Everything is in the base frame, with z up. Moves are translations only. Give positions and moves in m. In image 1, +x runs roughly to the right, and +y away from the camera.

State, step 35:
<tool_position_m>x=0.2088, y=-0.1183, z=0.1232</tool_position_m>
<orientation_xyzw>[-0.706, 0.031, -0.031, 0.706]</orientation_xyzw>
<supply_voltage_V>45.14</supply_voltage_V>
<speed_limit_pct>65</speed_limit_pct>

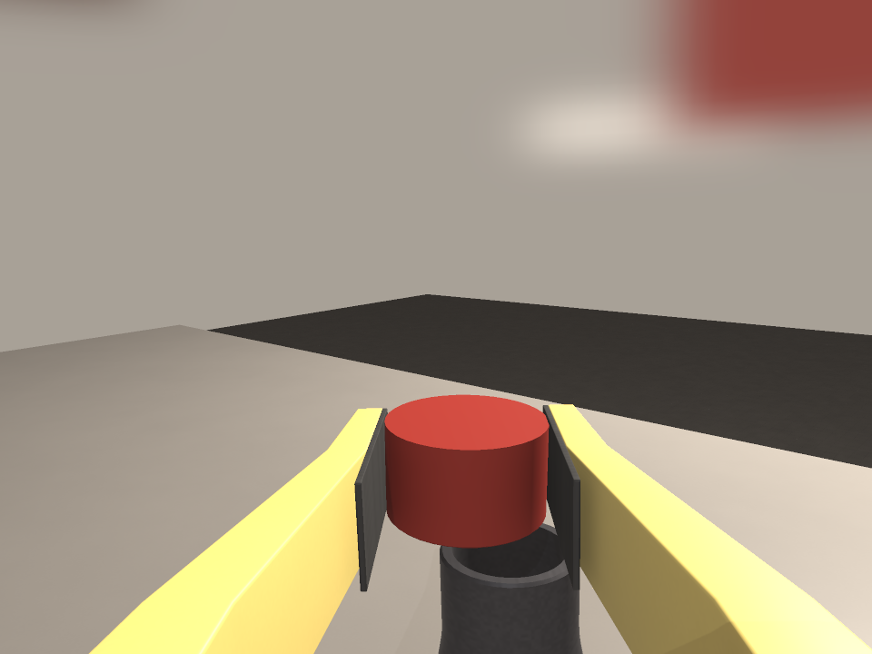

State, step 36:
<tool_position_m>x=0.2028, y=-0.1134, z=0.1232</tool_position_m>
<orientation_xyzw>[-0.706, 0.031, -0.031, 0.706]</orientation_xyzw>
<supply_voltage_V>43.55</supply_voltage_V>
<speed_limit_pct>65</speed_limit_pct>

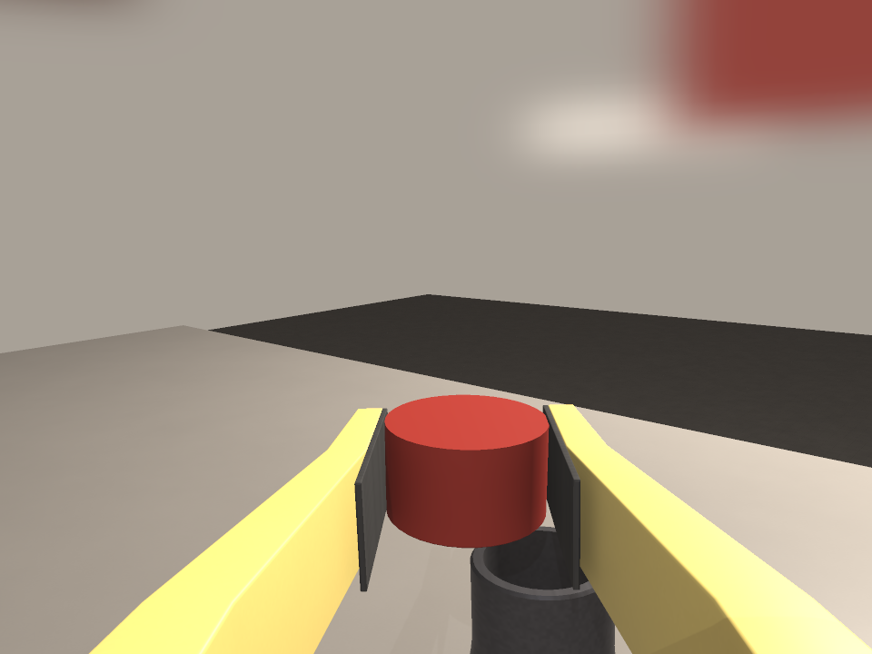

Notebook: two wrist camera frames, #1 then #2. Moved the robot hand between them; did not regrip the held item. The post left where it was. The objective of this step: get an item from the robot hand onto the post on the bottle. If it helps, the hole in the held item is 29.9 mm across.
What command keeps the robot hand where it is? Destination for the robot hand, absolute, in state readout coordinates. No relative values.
x=0.2028, y=-0.1134, z=0.1232

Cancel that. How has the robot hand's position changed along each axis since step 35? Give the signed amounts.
x=-0.0060, y=0.0049, z=0.0000
